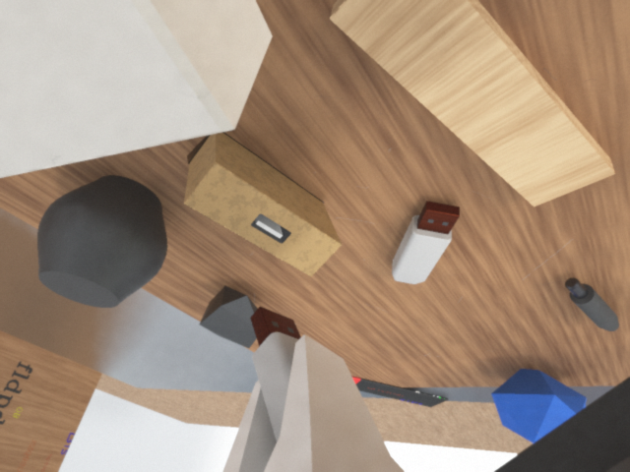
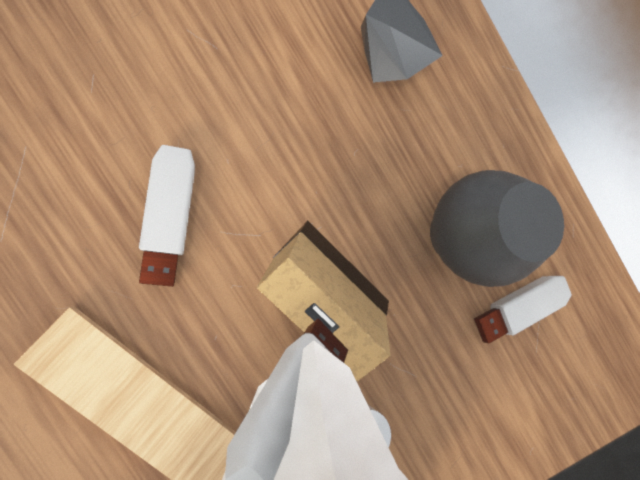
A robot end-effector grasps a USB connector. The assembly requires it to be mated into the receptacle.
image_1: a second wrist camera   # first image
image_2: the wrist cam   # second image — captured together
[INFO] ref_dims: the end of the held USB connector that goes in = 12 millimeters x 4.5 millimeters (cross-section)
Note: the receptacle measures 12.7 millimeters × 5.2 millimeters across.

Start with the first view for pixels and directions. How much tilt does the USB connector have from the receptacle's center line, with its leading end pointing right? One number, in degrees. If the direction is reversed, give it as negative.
-8
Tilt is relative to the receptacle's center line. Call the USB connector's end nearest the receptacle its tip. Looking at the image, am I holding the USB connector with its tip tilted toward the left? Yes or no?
Yes
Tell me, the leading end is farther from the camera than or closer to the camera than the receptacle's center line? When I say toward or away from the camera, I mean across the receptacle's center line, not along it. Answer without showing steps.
Farther
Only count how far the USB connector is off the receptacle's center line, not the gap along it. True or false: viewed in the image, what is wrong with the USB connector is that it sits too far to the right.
False
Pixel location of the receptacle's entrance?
[271, 229]
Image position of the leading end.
[272, 318]
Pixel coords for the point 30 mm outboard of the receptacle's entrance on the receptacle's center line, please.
[284, 289]
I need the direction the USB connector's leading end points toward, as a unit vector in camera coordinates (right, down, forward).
[-0.33, -0.51, 0.79]
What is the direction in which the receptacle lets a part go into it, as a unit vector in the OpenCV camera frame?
[-0.19, -0.53, 0.83]
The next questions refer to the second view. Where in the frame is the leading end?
[327, 338]
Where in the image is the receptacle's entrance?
[322, 319]
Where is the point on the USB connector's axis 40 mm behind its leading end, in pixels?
[280, 445]
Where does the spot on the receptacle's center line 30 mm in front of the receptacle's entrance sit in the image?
[312, 370]
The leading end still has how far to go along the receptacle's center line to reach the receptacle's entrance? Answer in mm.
29.1 mm
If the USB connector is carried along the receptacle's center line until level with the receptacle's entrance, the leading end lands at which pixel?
[334, 293]
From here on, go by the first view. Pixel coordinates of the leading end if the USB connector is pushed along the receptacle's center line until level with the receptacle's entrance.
[262, 256]
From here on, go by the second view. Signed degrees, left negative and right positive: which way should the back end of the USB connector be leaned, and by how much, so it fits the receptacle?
+8°
